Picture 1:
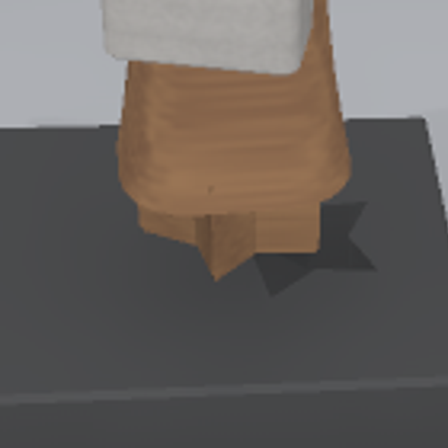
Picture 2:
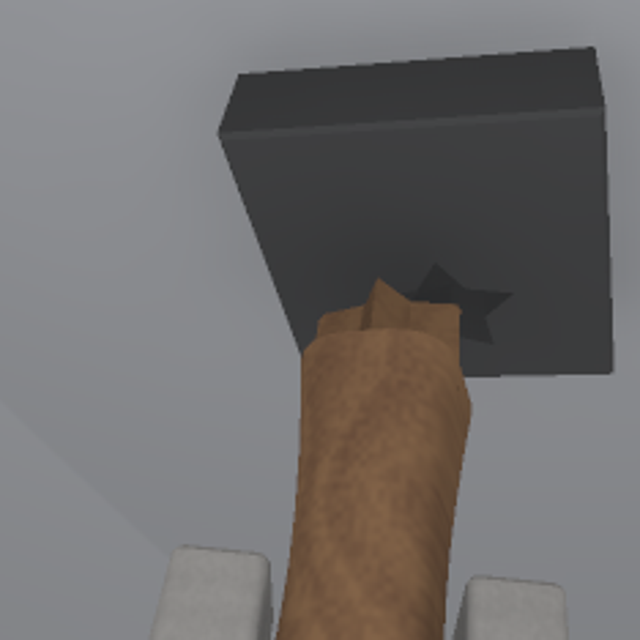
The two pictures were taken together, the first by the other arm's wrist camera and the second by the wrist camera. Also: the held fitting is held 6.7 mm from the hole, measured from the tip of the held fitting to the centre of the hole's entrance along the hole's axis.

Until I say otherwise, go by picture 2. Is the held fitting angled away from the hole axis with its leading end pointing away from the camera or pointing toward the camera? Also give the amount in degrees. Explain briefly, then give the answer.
Leading end at [394, 323]
30 mm back along its center line: [370, 566]
If it were straight, that would be at [371, 566]
The difference has a component of 0.2 px toward the camera
At about 4.12 px/mm, that's 0.2 / 4.12 = 0.0 mm
Its tail end leans asin(0.0 / 30) = 0° that way
So: 0°

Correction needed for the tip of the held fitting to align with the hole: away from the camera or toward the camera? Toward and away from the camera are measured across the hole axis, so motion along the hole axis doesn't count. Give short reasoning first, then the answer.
Picture 2: leading end at [394, 323], hole at [445, 310]
Picture 1: leading end at [235, 224], hole at [295, 237]
Let g be the gap along the axis, d the offset away from picture 2's camera, and s the offset to the right in picture 2
s ≈ -7.0 mm
In picture 2 it looks 2.0 mm out along the axis: 0.81 g + 0.58 d + 0.02 s = 2.0
In picture 1 it looks -6.5 mm across the axis (right is positive): 0.99 d + 0.12 s = -6.5
Solving: g = 6.7 mm, d = -5.7 mm
So: Away
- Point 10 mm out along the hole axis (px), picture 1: [296, 166]
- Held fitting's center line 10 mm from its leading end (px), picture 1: [233, 148]
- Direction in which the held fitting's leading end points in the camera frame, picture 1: [-0.04, 0.76, 0.64]
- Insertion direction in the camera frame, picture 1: [-0.04, 0.77, 0.64]
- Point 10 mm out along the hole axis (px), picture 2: [442, 373]
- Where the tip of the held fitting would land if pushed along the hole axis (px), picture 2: [398, 282]
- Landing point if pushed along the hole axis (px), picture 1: [236, 272]

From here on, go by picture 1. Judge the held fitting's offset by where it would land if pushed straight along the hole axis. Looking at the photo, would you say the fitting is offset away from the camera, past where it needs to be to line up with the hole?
No
